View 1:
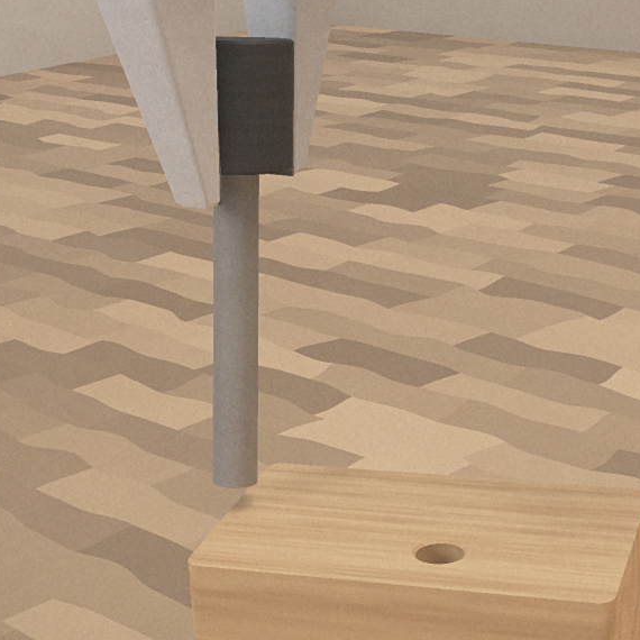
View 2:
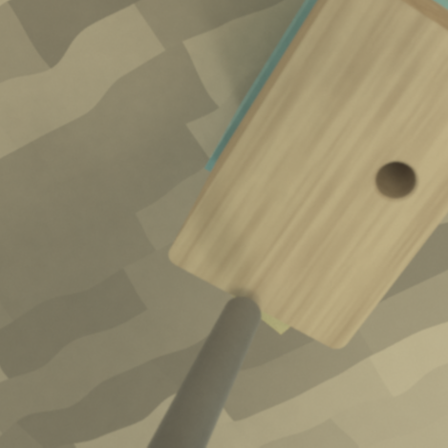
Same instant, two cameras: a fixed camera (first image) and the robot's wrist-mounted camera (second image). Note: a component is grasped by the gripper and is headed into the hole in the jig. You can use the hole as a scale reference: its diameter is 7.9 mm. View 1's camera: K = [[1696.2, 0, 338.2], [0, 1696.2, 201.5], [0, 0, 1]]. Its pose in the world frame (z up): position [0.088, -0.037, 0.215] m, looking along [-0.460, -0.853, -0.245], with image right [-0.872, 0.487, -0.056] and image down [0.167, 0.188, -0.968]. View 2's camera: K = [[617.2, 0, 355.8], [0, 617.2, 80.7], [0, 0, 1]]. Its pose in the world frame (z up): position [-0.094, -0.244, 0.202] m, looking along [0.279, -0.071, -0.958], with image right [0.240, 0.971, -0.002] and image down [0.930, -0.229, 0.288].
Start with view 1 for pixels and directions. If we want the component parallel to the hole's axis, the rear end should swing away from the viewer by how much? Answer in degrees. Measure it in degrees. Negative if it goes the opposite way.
-6.6
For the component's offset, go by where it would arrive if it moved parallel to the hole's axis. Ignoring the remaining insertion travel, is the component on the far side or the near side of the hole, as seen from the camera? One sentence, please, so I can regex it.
It is on the far side.
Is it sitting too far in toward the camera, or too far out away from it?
Too far out away from it
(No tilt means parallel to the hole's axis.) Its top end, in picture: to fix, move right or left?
left
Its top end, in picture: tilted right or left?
right
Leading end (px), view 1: [235, 481]
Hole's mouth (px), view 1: [439, 551]
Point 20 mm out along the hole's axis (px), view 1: [434, 434]
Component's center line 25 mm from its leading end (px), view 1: [235, 338]
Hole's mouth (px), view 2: [395, 181]
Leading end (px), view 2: [242, 314]
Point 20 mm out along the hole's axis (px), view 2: [403, 236]
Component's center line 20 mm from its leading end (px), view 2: [209, 381]
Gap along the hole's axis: 4.3 mm
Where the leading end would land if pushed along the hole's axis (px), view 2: [246, 300]
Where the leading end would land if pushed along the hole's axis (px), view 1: [237, 504]
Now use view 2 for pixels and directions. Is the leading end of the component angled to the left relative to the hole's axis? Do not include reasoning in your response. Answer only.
No
